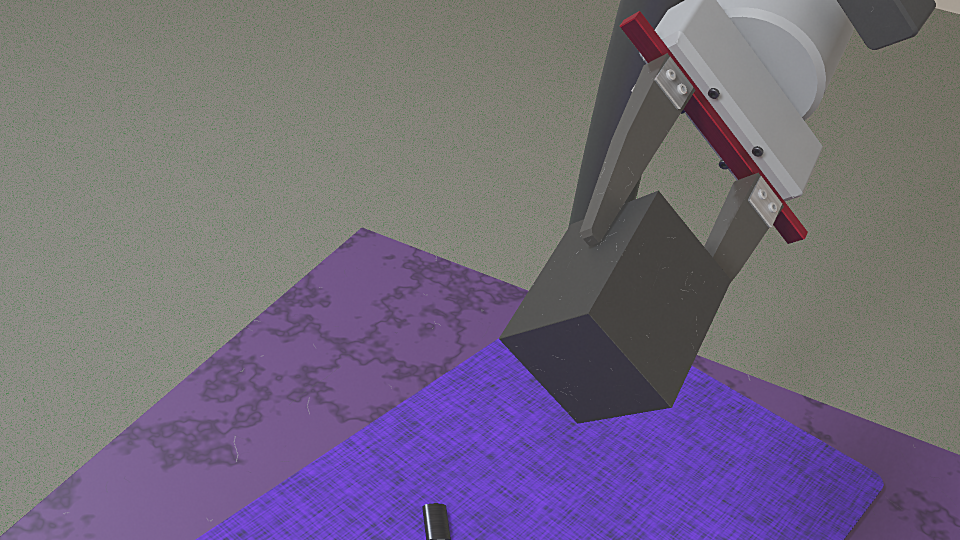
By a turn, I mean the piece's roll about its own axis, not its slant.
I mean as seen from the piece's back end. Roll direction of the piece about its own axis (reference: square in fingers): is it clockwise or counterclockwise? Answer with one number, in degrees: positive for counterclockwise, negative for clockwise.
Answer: 0.0
